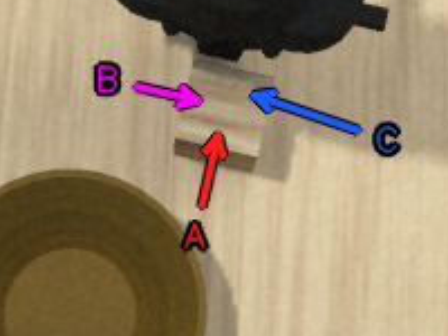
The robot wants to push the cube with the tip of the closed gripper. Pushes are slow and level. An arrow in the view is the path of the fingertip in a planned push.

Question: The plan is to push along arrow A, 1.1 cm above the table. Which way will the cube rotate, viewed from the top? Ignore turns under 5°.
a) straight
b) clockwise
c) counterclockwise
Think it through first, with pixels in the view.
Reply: The push goes from (202, 205) to (218, 136).
In the view, it goes mostly up.
The center of mass is at (223, 116). Projected to the push's height, it's at (222, 120).
The push's line passes through the center of mass.
Pushing up, through the center of mass, slides it with almost no turn.
Answer: a
